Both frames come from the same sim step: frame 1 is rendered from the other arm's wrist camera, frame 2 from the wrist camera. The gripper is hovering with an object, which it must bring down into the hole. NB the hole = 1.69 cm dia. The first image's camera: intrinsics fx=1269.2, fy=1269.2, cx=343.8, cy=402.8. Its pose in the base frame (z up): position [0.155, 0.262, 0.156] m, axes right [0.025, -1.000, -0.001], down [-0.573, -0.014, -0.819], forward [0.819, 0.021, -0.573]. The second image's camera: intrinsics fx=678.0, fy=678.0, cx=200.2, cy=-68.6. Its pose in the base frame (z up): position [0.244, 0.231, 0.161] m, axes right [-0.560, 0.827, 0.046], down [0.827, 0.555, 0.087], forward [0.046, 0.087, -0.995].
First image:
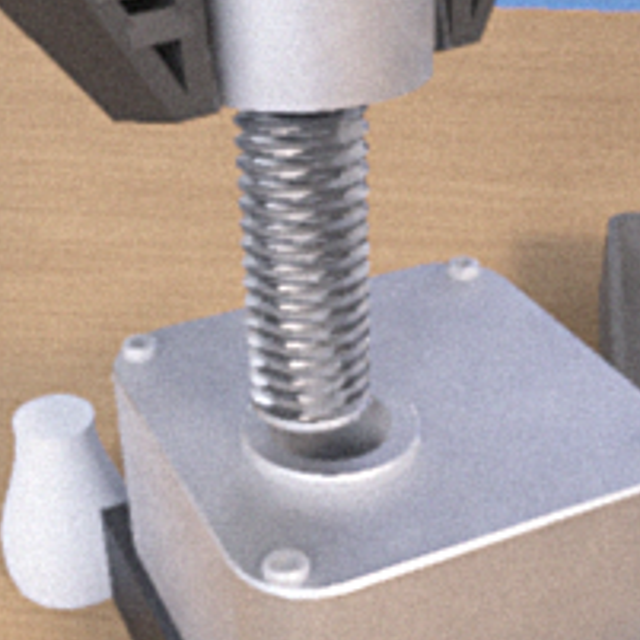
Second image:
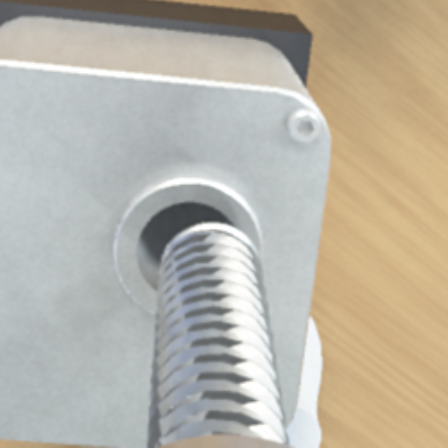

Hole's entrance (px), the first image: (330, 422)
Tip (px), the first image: (310, 403)
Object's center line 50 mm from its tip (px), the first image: (297, 13)
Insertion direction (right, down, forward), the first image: [0.00, 0.82, 0.57]
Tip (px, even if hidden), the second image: (210, 266)
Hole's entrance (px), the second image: (188, 251)
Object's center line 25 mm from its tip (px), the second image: (216, 404)
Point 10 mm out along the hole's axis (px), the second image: (190, 289)
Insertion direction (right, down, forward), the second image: [-0.05, -0.09, 1.00]
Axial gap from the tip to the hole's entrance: 5 mm
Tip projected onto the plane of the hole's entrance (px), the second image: (208, 249)
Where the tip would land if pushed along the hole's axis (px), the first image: (311, 431)
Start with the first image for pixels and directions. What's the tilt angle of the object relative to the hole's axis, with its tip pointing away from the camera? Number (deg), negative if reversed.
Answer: -5
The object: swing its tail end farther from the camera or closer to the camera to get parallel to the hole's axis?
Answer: Closer
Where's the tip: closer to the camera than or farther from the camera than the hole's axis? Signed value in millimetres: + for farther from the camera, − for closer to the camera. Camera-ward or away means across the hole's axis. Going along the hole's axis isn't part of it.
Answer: -2
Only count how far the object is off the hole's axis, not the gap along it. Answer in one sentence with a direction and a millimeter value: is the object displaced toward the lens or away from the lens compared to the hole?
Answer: It is displaced 2 mm toward the lens.
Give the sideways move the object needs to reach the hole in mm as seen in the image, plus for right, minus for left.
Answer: +3 mm
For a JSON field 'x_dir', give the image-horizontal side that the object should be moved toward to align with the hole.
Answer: right
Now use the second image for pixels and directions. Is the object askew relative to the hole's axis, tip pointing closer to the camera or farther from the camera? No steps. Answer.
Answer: Closer
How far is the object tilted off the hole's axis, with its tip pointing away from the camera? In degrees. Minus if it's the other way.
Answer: -5
